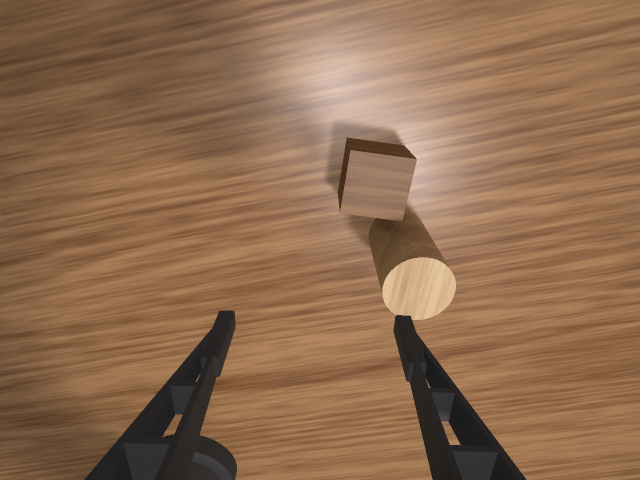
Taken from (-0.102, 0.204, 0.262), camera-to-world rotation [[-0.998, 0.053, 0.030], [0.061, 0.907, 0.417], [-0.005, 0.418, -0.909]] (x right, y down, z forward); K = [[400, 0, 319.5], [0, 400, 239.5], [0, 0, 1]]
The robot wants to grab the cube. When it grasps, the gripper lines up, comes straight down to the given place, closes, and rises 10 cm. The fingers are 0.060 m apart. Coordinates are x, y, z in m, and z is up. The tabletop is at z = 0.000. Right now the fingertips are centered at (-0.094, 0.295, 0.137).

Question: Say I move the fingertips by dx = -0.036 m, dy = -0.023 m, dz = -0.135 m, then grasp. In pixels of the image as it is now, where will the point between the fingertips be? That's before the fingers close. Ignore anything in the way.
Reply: (371, 166)

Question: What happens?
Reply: It's held firmly, and lifts cleanly.

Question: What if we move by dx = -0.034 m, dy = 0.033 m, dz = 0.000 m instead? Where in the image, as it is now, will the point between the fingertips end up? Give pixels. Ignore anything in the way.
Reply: (402, 384)

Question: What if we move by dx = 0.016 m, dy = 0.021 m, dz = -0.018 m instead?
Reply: (283, 336)

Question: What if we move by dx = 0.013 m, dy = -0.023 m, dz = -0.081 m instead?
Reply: (289, 197)

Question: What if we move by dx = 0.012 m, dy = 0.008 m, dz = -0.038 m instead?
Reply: (292, 287)
